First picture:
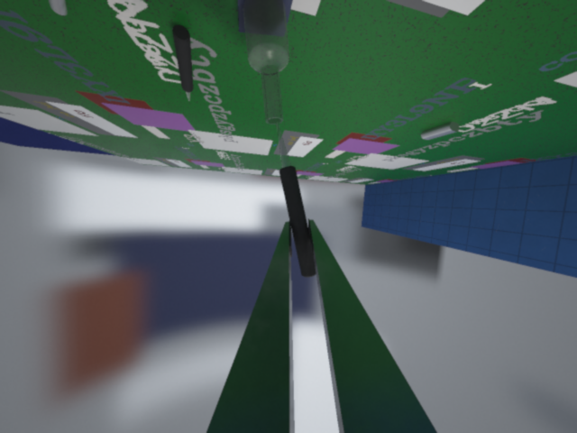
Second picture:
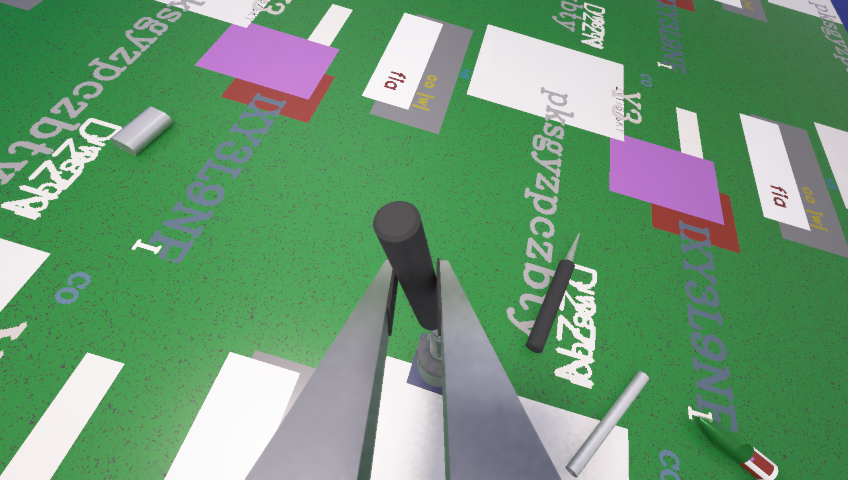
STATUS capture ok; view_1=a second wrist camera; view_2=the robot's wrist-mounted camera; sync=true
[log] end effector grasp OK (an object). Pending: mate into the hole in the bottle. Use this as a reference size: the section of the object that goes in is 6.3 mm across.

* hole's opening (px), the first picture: (274, 120)
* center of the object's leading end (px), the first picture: (277, 122)
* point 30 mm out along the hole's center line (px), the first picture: (278, 166)
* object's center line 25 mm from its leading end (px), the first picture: (285, 160)
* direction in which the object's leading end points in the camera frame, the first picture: [-0.21, -0.98, -0.05]
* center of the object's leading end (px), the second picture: (439, 337)
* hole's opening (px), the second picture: (443, 330)
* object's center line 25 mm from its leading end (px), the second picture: (433, 321)
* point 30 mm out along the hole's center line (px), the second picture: (445, 307)
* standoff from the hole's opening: 2.5 mm
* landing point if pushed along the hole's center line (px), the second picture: (439, 338)
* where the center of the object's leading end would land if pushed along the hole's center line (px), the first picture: (276, 118)

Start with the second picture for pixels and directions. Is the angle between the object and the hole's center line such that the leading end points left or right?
right

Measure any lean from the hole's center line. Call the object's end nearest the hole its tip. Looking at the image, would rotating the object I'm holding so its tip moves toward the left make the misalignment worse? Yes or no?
No

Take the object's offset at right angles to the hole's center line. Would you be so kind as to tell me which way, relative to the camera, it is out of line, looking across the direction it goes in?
Toward the camera

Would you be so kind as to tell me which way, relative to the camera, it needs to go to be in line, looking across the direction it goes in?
Away from the camera

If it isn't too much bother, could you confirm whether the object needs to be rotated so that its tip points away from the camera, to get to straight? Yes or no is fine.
No

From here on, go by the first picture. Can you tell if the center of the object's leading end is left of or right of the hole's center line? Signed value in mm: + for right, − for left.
+1.6
